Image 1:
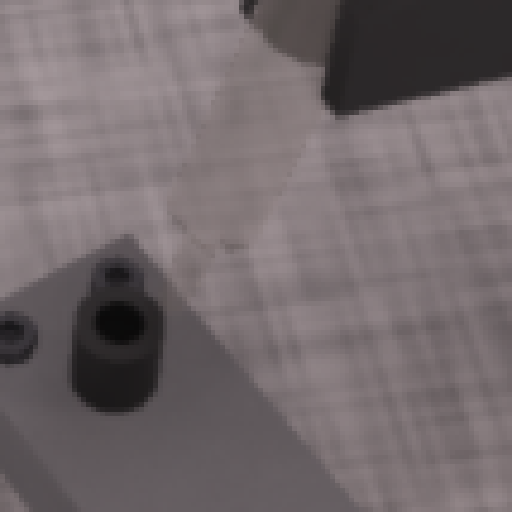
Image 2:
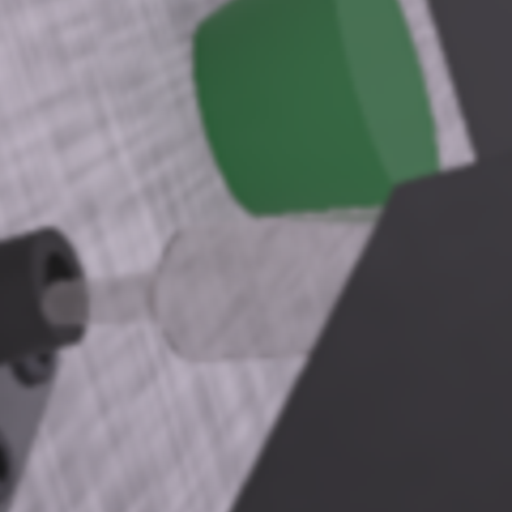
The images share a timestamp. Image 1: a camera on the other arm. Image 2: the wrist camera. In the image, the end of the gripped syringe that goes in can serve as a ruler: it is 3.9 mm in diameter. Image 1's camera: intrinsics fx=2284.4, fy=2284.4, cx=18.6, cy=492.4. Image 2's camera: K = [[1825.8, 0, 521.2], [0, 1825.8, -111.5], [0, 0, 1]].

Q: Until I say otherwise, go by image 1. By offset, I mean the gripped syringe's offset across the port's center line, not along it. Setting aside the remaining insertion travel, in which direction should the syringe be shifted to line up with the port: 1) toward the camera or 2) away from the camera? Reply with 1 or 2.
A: 1

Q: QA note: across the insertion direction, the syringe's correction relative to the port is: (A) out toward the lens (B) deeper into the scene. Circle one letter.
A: A

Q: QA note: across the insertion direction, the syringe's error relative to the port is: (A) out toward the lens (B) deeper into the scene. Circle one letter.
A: B

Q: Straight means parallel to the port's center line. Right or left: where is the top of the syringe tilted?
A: right

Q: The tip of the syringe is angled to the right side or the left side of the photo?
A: It is angled to the left side.

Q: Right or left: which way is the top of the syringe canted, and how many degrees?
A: Right, 14 degrees

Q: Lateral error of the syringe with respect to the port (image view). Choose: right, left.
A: Right

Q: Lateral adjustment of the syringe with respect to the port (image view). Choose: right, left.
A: Left

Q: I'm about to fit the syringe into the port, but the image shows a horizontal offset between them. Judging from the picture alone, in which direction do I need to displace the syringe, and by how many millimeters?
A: Left, 5.1 mm.

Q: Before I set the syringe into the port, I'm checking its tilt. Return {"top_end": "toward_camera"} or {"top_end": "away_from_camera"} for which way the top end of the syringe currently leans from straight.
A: {"top_end": "away_from_camera"}

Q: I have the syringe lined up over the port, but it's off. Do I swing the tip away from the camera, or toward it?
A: Away from the camera.

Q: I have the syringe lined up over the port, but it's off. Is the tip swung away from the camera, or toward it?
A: Toward the camera.
